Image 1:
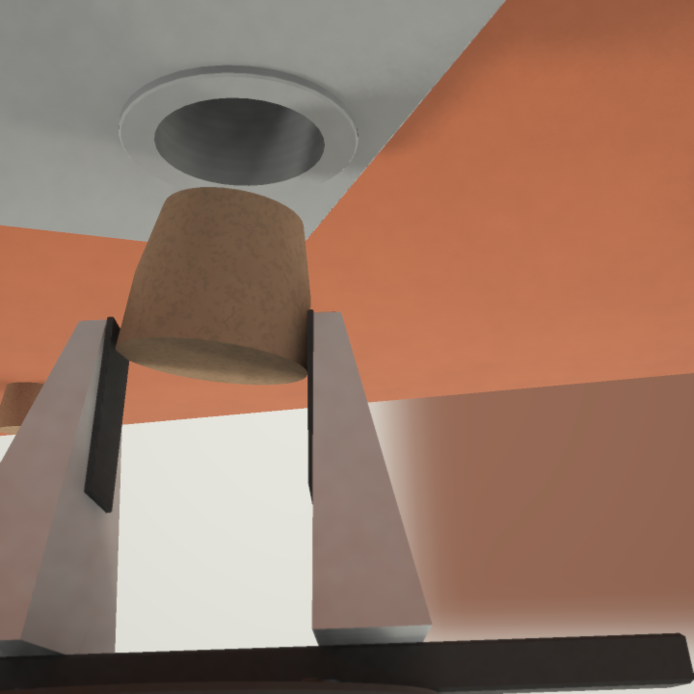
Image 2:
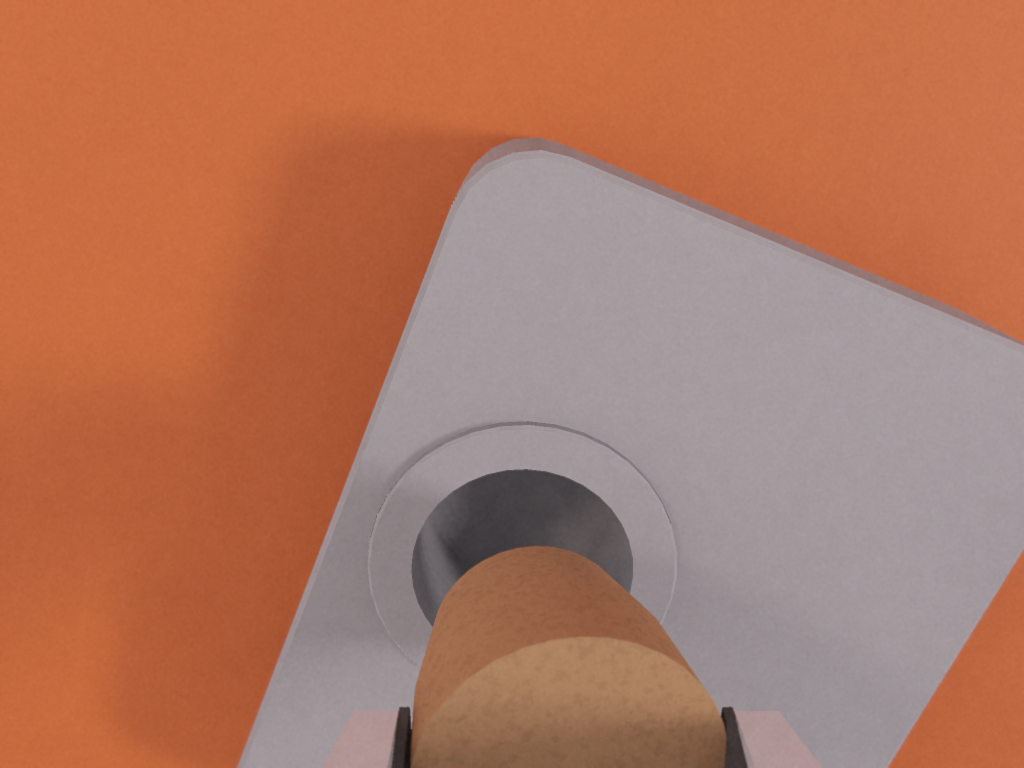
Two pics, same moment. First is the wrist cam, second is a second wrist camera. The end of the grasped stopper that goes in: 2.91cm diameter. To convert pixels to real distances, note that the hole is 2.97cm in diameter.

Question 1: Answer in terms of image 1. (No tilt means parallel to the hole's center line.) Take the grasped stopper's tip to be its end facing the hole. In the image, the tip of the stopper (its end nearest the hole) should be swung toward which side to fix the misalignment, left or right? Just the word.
left
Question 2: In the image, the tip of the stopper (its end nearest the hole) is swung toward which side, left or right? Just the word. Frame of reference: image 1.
right
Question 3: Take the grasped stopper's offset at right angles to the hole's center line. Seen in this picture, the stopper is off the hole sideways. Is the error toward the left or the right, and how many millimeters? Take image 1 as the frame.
Toward the left, 1.0 mm
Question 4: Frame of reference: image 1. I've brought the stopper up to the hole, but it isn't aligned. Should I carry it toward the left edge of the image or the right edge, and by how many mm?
The right edge, 1.0 mm
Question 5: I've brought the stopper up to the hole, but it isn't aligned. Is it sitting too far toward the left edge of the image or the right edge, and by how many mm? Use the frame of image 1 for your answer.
The left edge, 1.0 mm
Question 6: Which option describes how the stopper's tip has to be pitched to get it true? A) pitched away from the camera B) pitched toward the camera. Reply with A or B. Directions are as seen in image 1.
A
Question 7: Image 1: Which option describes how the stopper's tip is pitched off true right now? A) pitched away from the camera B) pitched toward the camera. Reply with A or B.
B
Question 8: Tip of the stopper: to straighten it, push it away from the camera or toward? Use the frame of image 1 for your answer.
Away
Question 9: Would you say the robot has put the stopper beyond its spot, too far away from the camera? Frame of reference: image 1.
No
